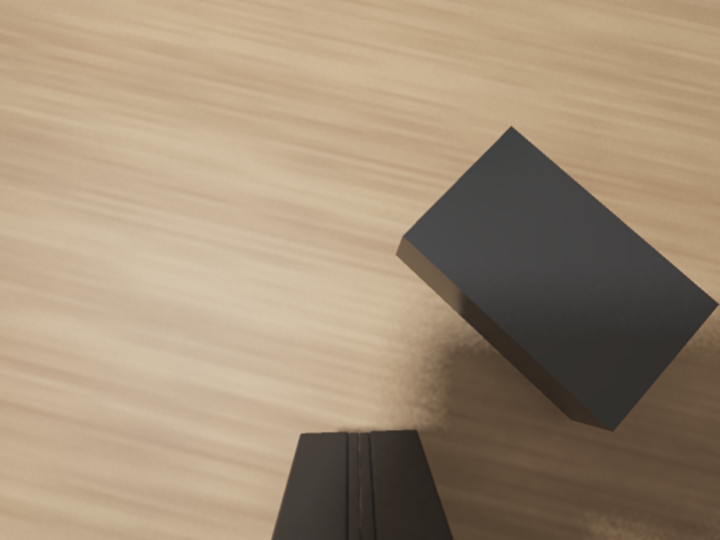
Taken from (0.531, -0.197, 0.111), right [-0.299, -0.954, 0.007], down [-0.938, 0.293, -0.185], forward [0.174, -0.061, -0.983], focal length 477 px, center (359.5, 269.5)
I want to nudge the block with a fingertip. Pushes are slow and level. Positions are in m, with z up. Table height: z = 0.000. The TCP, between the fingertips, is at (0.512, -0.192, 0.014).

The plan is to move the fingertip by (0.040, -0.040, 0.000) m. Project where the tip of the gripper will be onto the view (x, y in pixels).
(481, 215)

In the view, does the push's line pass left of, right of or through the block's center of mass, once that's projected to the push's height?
Left of it

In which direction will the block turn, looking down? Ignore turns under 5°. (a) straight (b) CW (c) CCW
b

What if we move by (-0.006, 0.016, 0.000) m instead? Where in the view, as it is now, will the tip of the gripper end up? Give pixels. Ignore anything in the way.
(289, 525)

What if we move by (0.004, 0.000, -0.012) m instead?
(354, 435)

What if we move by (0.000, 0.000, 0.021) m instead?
(360, 495)

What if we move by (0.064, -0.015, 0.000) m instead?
(338, 149)

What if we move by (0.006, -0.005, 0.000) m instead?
(374, 429)
